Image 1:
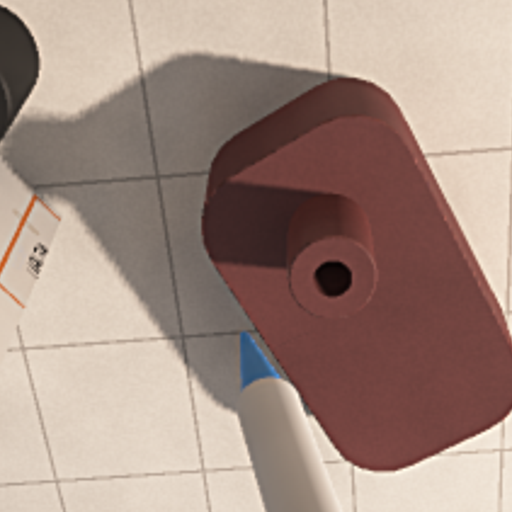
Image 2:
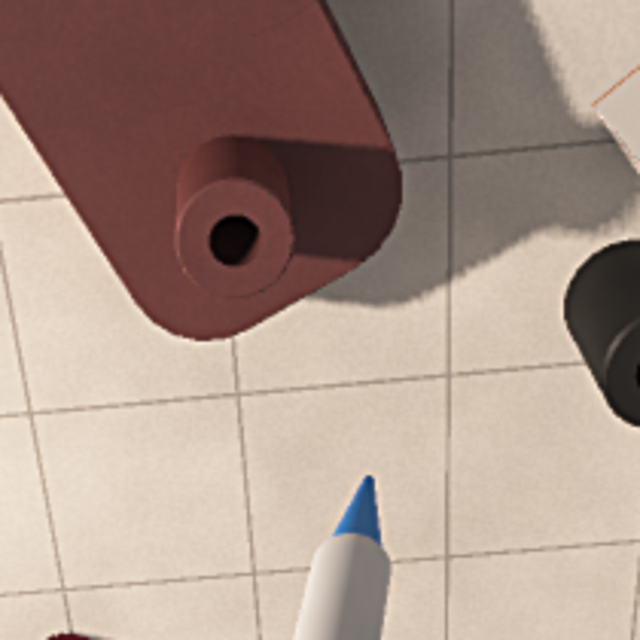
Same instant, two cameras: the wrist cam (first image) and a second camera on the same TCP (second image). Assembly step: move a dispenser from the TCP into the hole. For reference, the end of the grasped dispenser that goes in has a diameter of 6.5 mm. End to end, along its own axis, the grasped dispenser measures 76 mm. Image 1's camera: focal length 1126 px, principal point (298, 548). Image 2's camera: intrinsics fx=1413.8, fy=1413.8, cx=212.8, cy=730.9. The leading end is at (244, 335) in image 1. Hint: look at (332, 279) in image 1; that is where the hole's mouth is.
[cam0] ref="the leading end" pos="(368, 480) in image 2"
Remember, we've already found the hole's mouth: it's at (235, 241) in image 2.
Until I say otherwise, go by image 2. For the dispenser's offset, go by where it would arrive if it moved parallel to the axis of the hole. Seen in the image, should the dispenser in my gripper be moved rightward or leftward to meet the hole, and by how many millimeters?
Leftward, 12.2 mm

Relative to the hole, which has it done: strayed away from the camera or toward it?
away

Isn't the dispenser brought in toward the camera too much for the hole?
No

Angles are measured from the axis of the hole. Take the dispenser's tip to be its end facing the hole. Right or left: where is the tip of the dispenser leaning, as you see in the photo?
right

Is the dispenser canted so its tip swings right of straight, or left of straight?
Right

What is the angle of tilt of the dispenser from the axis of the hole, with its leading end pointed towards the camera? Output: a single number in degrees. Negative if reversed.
-2

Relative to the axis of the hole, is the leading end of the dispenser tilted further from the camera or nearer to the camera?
further
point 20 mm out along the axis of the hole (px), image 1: (336, 330)
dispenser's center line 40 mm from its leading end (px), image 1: (298, 497)
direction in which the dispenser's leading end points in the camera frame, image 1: [-0.19, -0.61, 0.77]
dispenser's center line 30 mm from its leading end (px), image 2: (340, 623)
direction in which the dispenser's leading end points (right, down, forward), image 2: [0.18, -0.60, 0.78]
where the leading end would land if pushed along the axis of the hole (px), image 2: (337, 326)
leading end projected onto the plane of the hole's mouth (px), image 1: (252, 214)

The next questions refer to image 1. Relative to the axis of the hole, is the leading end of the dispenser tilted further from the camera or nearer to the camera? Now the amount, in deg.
0 deg
